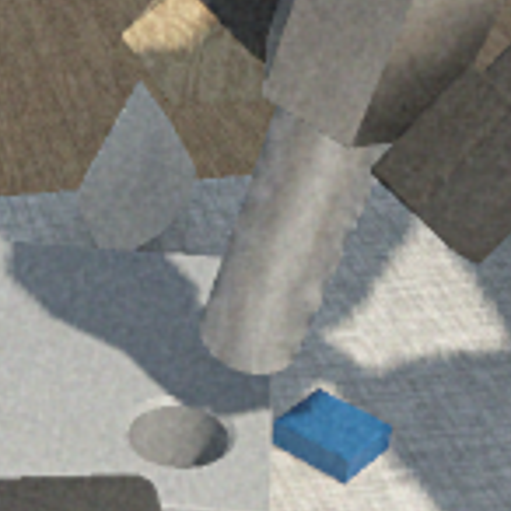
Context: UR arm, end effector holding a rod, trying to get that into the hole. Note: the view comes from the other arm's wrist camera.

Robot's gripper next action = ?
Tilt the rod's upper end 10° to the left and 12° further from the camera, pivoting on its tip. Shift the rod 9.5 mm to the left and 7.6 mm nearer to the camera. Then slide it straight in.
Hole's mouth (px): [178, 430]
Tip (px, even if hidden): [246, 343]
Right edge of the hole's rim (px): [229, 435]
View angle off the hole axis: 51°
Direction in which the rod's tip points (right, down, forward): [-0.15, 0.62, 0.77]
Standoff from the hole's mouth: 13.4 mm
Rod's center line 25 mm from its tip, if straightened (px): [261, 206]
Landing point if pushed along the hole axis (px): [238, 408]
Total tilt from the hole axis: 16°
